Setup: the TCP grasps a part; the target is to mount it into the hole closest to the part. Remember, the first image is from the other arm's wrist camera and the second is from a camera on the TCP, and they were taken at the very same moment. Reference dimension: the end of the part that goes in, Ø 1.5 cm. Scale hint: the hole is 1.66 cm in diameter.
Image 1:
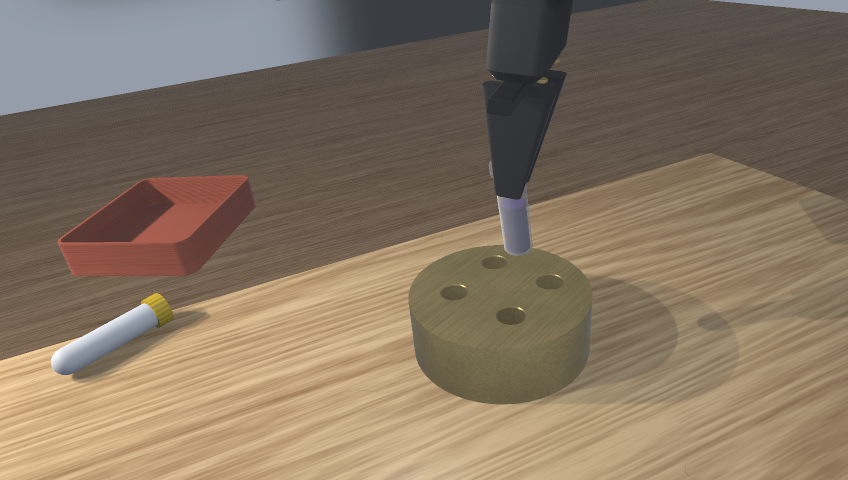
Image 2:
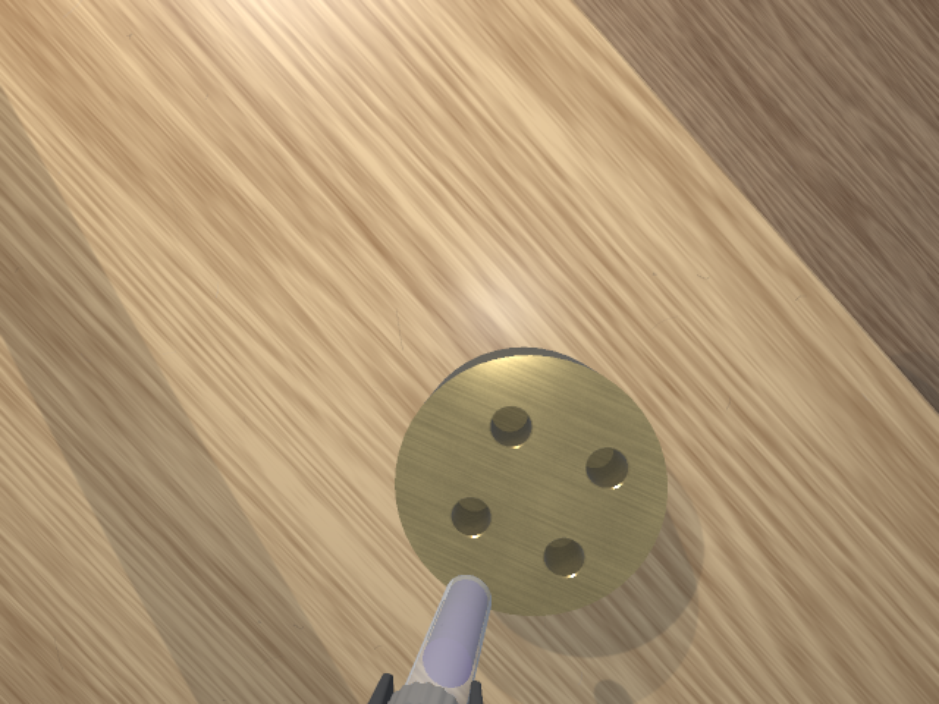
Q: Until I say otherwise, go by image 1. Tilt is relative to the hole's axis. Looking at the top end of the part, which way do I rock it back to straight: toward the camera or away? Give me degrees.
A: Away from the camera, 6°
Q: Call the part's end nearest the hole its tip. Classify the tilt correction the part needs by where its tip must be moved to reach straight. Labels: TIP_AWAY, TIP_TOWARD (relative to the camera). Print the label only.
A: TIP_TOWARD
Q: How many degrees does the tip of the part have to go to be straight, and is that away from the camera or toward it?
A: 6°, toward the camera
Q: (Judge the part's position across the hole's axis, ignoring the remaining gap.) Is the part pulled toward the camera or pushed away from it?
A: pushed
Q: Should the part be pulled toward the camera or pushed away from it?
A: pulled
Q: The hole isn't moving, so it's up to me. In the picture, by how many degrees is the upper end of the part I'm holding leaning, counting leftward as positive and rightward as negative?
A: 5°
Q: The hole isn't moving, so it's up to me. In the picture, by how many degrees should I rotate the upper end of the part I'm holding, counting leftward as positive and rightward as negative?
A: -5°
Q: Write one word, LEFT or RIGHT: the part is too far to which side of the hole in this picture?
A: RIGHT
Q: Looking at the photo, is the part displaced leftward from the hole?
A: No
